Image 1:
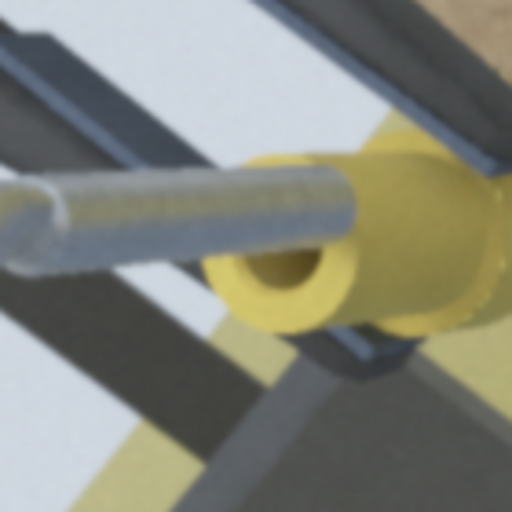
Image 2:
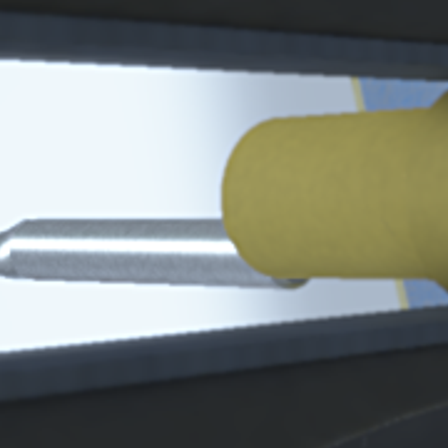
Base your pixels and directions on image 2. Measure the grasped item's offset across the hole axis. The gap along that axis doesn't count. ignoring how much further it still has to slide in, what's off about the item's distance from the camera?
it's too far

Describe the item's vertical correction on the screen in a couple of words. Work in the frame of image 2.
Move it up
